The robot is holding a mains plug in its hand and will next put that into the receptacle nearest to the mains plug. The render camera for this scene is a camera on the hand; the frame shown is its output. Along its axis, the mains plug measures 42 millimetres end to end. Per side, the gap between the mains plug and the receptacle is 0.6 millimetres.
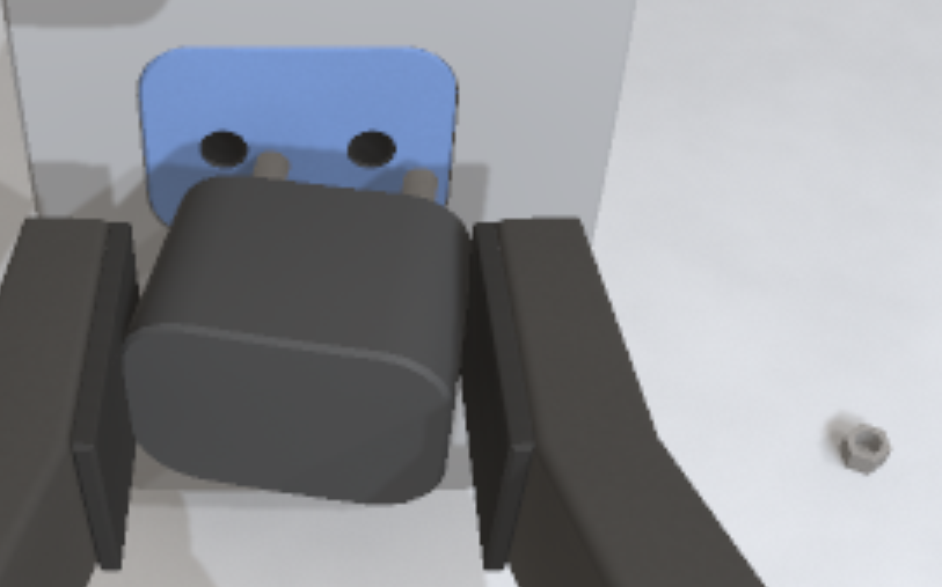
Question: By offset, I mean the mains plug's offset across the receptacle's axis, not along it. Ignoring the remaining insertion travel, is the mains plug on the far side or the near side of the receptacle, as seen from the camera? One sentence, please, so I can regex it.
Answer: It is on the far side.
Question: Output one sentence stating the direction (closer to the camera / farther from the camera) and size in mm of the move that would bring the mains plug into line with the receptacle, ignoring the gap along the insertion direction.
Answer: Move it 1.7 mm closer to the camera.
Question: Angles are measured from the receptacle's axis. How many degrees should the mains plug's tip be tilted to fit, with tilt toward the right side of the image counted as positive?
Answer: -11°
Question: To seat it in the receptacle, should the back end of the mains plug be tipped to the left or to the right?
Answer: right
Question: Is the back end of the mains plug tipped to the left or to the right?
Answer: left
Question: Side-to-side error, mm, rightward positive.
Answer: 6.3 mm
